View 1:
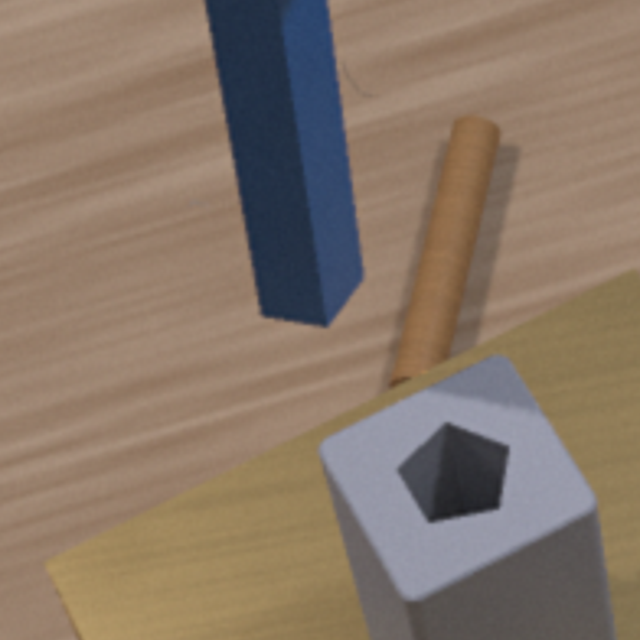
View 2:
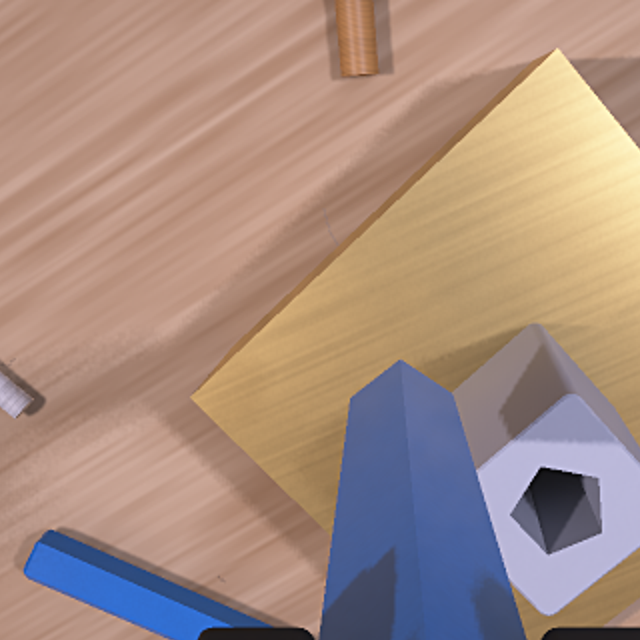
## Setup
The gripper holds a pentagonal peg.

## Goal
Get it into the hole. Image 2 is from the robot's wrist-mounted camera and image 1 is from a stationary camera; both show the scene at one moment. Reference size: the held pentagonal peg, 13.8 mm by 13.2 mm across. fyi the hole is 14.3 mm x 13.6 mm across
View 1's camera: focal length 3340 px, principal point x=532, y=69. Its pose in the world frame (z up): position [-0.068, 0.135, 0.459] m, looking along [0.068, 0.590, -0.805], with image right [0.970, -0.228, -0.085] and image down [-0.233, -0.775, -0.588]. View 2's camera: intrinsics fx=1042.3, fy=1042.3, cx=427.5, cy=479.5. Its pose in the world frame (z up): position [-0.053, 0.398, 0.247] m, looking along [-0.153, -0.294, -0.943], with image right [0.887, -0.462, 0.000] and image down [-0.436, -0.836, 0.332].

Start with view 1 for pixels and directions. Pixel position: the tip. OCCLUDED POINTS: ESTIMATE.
x=307, y=287
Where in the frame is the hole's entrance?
x=456, y=473
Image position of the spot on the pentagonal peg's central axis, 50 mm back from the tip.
x=268, y=41
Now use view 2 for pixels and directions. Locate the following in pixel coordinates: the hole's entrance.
x=559, y=509
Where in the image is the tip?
x=402, y=410
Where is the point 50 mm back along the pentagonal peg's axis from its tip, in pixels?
x=412, y=538
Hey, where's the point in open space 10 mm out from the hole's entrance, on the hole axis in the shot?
x=568, y=535
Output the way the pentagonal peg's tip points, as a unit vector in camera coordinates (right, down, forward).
[-0.04, -0.30, 0.95]
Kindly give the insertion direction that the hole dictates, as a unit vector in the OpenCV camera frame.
[0.00, -0.33, 0.94]
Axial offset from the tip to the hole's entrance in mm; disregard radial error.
8 mm
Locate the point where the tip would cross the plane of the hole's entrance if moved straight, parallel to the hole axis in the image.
x=403, y=395
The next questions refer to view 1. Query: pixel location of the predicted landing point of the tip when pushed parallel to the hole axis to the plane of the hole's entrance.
x=316, y=322
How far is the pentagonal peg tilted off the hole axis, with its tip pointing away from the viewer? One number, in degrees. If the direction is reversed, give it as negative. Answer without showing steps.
-0.8
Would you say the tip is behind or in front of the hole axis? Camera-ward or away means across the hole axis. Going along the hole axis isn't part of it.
Behind
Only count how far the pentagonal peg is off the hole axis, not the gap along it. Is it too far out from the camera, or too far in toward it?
Too far out from the camera, 26 mm.
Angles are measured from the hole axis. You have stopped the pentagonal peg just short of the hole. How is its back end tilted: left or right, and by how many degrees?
Right, 3.2°
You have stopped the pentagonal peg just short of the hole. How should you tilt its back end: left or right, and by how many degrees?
Left, 3.2°
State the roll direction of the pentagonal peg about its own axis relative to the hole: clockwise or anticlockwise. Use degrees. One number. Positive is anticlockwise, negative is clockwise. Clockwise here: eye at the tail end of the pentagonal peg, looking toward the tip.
-22.7
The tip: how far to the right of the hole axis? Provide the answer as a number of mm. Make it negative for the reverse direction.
-13
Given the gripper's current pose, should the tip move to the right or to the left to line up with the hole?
Right
